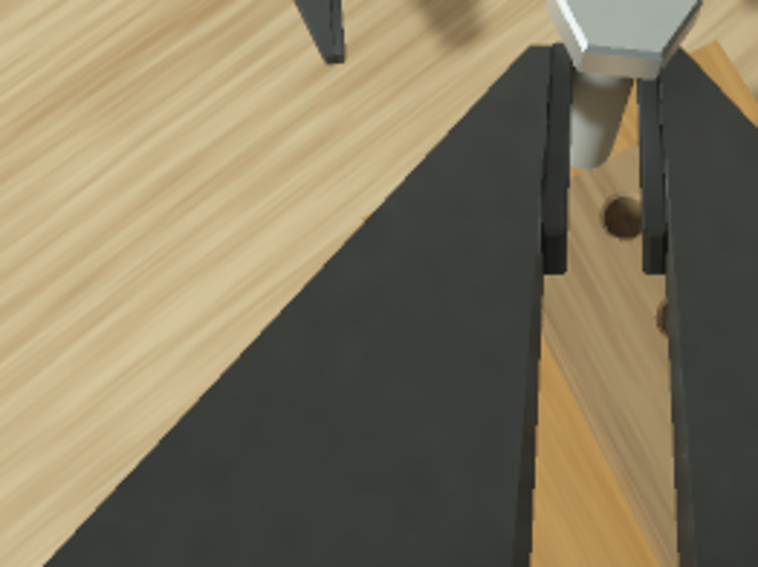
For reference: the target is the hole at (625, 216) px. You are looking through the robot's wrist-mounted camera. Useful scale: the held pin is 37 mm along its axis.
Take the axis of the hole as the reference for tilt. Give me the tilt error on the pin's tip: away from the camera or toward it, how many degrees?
Away from the camera, 2°

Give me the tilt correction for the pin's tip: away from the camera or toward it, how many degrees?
Toward the camera, 2°

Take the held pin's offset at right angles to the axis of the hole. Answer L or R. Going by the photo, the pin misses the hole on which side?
L

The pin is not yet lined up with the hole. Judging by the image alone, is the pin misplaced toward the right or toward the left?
Toward the left

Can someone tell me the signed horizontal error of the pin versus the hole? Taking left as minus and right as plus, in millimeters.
-5.1 mm

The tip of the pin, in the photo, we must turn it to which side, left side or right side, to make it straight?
right

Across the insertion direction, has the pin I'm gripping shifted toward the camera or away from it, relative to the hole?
It has shifted toward the camera.

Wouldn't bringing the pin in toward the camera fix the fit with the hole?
No

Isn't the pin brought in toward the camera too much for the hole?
Yes
